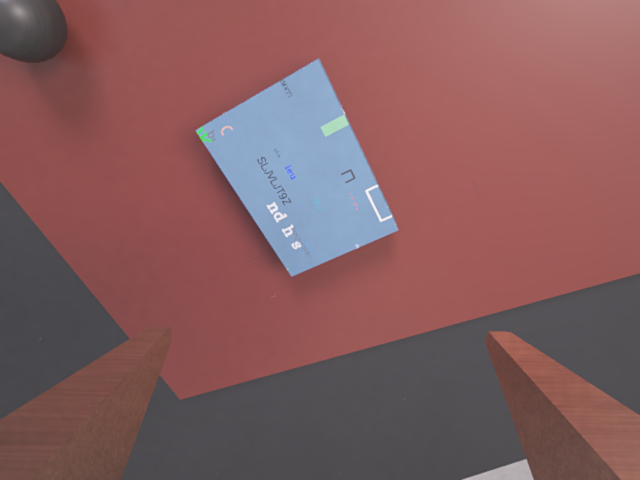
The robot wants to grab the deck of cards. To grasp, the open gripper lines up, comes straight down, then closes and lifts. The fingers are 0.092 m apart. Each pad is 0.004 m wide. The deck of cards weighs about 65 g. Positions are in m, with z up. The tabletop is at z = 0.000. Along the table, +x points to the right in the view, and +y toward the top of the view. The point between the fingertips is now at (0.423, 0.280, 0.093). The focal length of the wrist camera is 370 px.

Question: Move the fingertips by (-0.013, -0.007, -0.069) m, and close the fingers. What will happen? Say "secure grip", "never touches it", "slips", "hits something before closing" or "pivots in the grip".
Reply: never touches it
